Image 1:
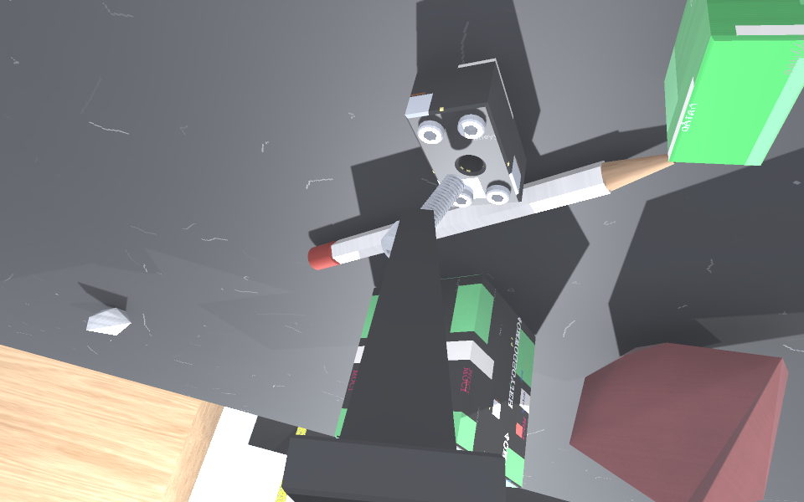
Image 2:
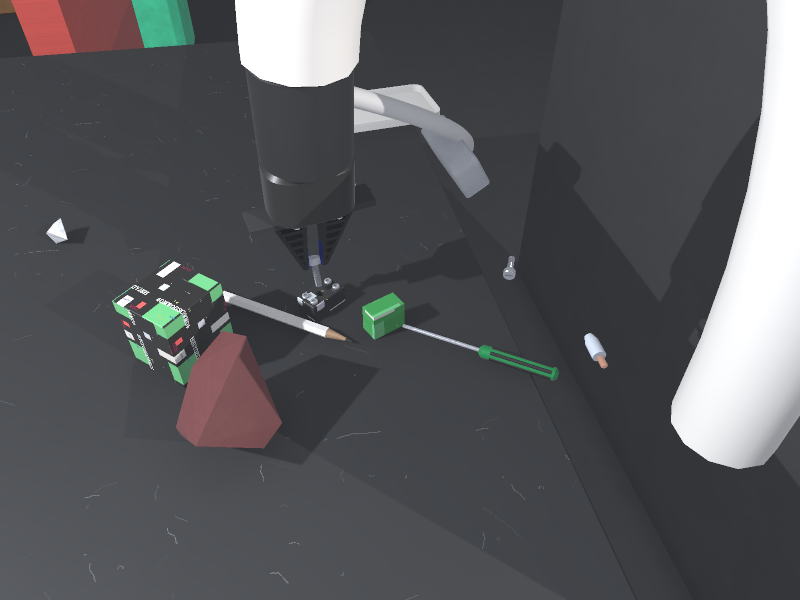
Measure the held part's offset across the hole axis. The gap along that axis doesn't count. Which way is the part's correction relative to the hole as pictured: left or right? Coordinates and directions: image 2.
Right

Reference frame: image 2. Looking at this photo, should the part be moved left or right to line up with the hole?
It should be moved right.

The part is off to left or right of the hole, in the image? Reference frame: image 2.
Left

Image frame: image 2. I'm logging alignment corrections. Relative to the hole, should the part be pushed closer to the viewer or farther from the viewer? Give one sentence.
It should be pushed closer to the viewer.

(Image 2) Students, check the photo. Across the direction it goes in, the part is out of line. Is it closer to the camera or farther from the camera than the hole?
Farther

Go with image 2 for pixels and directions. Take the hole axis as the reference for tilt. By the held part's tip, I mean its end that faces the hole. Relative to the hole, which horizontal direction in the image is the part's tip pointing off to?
Right

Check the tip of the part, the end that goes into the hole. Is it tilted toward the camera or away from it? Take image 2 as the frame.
Toward the camera

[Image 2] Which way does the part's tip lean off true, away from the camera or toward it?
Toward
